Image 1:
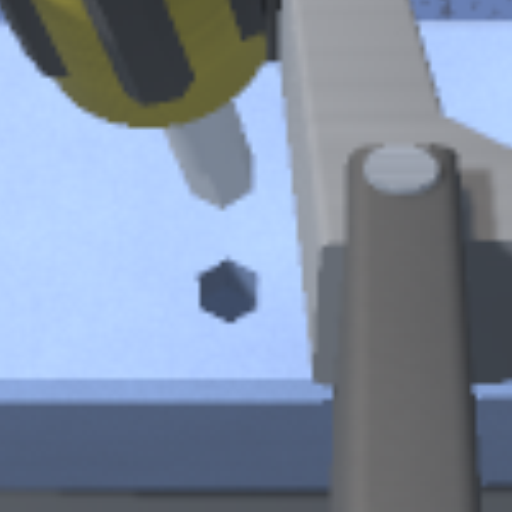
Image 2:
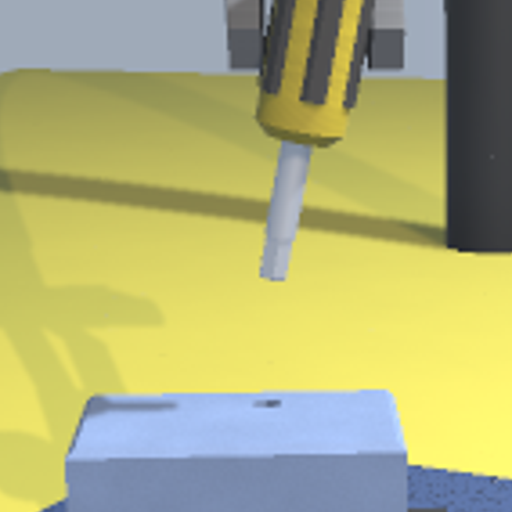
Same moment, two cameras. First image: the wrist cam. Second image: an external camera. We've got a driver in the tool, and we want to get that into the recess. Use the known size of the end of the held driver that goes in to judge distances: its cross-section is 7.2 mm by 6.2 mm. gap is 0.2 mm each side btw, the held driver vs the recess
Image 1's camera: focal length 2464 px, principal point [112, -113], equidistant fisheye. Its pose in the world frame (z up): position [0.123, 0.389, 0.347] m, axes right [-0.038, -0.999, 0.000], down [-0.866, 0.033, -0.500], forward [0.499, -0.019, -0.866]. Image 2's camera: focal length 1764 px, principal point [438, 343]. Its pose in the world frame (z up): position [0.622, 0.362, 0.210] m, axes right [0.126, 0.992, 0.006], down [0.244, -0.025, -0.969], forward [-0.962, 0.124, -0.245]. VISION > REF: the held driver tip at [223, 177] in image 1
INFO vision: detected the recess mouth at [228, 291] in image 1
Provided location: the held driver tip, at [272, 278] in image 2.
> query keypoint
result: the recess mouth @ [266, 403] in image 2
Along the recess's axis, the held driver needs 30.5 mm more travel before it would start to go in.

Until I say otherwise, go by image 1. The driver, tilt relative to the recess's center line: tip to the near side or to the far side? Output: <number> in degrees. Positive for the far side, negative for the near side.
+2
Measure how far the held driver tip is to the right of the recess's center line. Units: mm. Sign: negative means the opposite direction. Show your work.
Tip at [223, 177], recess at [228, 291]
Gap along the axis ≈ 30.5 mm
Pushed straight in, it lands at [211, 286]
Its miss has a component of 17.5 px left
Scale that way ≈ 9.12 px/mm
Offset = 17.5 / 9.12 = 1.9 mm
Answer: -1.9
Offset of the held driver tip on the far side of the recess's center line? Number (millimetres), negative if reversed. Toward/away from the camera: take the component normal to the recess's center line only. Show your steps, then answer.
Image 1: tip at [223, 177], recess at [228, 291]
Image 2: tip at [272, 278], recess at [266, 403]
Let g be the gap along the axis, d the offset away from image 1's camera, and s the offset to the right in image 1
s ≈ -1.9 mm
In image 1 it looks 11.1 mm out along the axis: 0.35 g + 0.94 d + 0.01 s = 11.1
In image 2 it looks 29.2 mm out along the axis: 0.96 g - 0.28 d + 0.04 s = 29.2
Solving: g = 30.6 mm, d = 0.4 mm
Answer: +0.4
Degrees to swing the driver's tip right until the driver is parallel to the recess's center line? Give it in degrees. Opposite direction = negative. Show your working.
Tip at [223, 177]
30 mm back along its center line: [170, 46]
If it were straight, that would be at [236, 42]
The difference has a component of 65.9 px left
At about 11.41 px/mm, that's 65.9 / 11.41 = 5.8 mm
Its rear end leans asin(5.8 / 30) = 11° that way, so its tip points right
Answer: -11
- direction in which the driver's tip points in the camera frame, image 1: [0.19, 0.49, 0.85]
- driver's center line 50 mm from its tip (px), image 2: [311, 65]
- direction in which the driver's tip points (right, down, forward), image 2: [-0.20, 0.95, 0.22]
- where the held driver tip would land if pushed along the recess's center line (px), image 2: [274, 404]
